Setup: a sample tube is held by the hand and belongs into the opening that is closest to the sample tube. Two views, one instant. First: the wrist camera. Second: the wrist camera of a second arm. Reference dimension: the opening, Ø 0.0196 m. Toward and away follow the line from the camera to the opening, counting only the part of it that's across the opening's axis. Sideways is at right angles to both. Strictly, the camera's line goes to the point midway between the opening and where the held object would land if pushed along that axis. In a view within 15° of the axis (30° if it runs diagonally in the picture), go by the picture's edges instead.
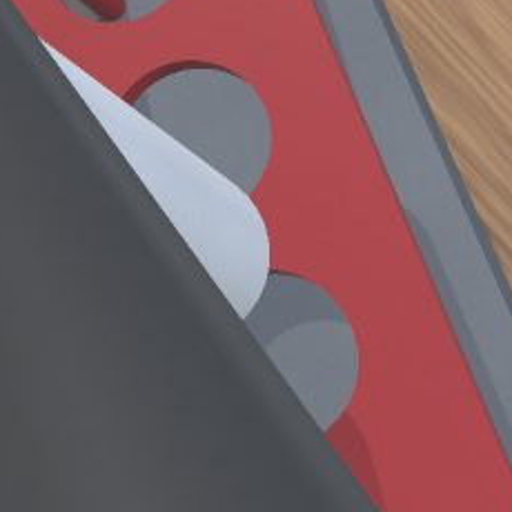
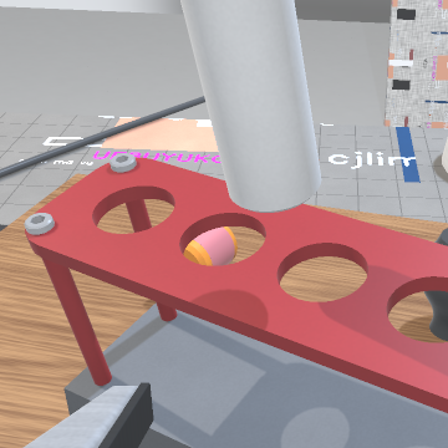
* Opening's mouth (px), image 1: [266, 356]
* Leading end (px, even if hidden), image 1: [183, 256]
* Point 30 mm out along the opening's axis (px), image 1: [185, 319]
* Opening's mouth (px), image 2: [322, 271]
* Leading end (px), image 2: [275, 188]
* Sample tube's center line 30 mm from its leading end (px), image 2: [246, 44]
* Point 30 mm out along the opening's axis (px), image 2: [309, 149]
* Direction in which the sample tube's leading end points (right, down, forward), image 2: [0.09, 0.74, 0.67]
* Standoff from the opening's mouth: 19.1 mm
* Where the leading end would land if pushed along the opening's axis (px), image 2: [286, 261]
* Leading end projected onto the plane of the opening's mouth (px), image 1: [233, 285]
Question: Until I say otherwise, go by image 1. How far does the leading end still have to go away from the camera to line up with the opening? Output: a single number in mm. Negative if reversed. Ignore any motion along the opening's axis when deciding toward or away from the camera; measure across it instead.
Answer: -6.7
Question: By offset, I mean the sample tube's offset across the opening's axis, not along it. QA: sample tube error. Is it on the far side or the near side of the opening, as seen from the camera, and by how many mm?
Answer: Far side, 6.7 mm
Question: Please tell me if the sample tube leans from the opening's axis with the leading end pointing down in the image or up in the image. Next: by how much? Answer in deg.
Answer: Down, 0.9 deg
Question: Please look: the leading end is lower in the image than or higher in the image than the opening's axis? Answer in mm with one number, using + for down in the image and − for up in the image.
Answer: -5.5
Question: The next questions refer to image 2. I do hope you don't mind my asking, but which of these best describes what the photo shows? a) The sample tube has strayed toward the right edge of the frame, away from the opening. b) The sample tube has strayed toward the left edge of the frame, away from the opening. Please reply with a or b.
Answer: b
